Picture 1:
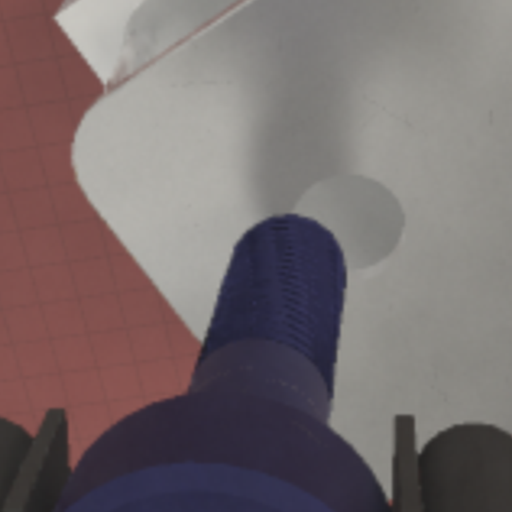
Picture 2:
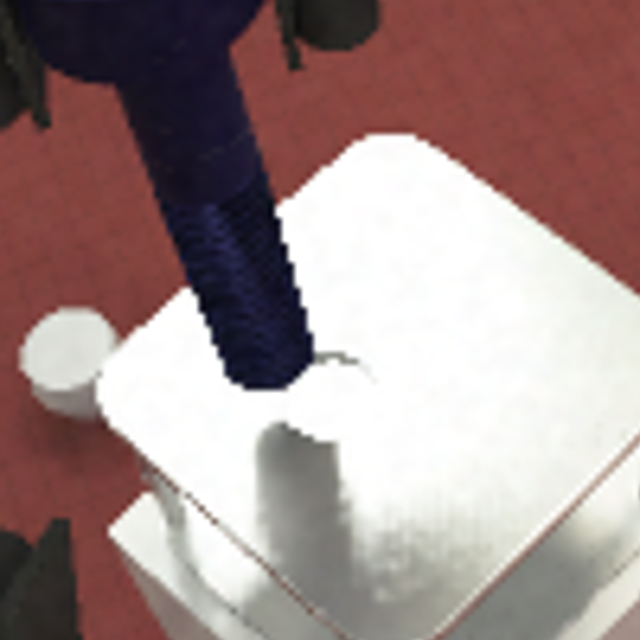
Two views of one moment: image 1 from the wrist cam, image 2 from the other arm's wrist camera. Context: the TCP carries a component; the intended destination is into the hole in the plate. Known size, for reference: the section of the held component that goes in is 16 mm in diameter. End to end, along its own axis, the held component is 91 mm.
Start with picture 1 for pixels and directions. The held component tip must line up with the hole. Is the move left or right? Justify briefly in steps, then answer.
Tip at (289, 269), hole at (348, 229)
Gap along the axis ≈ 15.0 mm
Pushed straight in, it lands at (292, 225)
Its miss has a component of 55.3 px left
Scale that way ≈ 7.02 px/mm
Offset = 55.3 / 7.02 = 7.9 mm
=> right
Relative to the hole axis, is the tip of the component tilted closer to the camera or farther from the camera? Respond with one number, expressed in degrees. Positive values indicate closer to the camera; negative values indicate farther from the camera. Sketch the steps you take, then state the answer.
Tip at (289, 269)
50 mm back along its center line: (253, 425)
If it were straight, that would be at (271, 466)
The difference has a component of 38.5 px closer to the camera
At about 8.14 px/mm, that's 38.5 / 8.14 = 4.7 mm
Its back end leans asin(4.7 / 50) = 5° that way, so its tip points farther from the camera
=> -5
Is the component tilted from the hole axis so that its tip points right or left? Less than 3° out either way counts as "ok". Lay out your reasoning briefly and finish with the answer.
Tip at (289, 269)
50 mm back along its center line: (253, 425)
If it were straight, that would be at (271, 466)
The difference has a component of 18.8 px left
At about 9.53 px/mm, that's 18.8 / 9.53 = 2.0 mm
Its back end leans asin(2.0 / 50) = 2° that way, so its tip points right
=> ok
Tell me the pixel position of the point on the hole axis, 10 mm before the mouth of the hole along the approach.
(347, 257)
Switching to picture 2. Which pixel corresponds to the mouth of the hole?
(329, 393)
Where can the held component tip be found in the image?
(268, 355)
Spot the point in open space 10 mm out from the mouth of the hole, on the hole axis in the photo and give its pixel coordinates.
(321, 362)
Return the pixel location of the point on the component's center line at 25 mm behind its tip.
(235, 255)
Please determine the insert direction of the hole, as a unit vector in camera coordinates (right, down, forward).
[0.05, 0.39, 0.92]
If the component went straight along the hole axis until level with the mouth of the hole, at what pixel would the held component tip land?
(282, 401)
